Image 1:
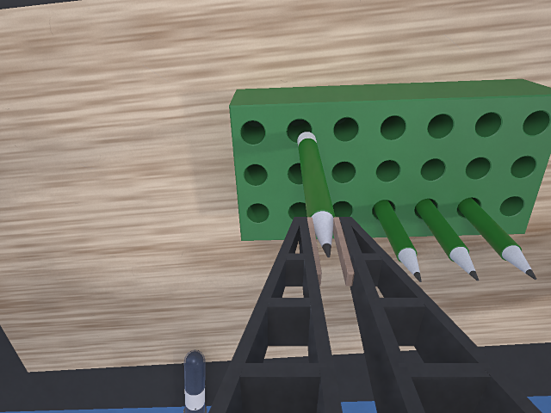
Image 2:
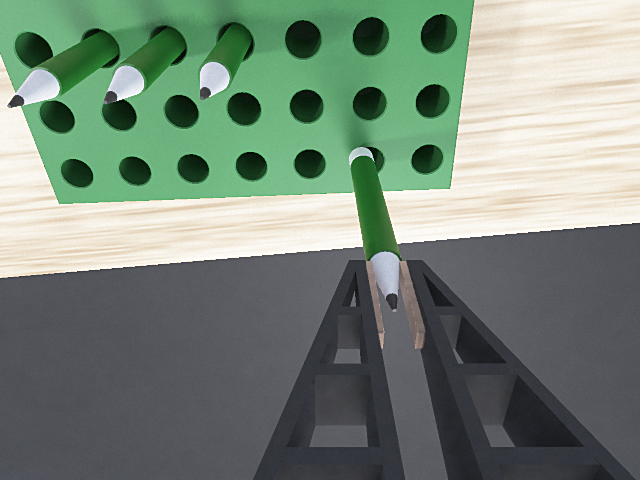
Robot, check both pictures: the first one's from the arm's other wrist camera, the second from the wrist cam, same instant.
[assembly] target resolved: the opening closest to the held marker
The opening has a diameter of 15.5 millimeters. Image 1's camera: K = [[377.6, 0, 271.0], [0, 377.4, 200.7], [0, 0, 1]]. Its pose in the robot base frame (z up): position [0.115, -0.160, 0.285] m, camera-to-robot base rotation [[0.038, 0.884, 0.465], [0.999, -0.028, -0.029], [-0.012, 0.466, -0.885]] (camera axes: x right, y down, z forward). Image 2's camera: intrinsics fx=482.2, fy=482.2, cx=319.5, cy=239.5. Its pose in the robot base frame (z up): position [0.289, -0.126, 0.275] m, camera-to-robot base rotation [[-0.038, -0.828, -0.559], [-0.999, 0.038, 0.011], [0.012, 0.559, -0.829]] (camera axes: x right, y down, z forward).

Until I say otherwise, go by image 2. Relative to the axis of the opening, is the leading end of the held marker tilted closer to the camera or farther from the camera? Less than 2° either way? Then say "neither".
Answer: farther
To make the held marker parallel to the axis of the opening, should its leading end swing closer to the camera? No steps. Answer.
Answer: yes
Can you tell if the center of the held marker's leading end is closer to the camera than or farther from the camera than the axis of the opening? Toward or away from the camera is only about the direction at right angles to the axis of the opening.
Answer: closer
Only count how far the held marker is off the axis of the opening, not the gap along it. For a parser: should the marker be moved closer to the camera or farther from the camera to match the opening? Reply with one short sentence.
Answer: It should be moved farther from the camera.
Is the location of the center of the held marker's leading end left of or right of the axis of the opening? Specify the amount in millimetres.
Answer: left, 3.3 mm
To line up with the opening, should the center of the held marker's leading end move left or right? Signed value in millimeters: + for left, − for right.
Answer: -3.3
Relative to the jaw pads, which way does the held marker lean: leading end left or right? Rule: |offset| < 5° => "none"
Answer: none
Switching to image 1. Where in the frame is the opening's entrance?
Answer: (299, 131)
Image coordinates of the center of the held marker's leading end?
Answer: (306, 140)
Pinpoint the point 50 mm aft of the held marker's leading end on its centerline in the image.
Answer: (313, 176)
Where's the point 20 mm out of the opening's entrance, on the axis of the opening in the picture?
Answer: (301, 141)
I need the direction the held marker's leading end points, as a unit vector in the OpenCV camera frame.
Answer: [0.01, -0.51, 0.86]
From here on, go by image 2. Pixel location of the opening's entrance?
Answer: (368, 162)
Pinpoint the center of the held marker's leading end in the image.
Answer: (360, 157)
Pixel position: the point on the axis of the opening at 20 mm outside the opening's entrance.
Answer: (372, 180)
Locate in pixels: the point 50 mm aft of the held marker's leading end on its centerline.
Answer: (371, 205)
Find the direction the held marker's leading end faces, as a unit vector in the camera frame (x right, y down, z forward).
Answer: [-0.01, -0.52, 0.85]
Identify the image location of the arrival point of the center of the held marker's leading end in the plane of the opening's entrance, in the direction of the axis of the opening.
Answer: (360, 154)
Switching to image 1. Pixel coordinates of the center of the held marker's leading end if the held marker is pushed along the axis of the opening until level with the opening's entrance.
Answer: (306, 138)
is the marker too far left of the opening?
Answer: no
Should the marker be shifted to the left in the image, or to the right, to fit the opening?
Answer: It should be shifted to the left.
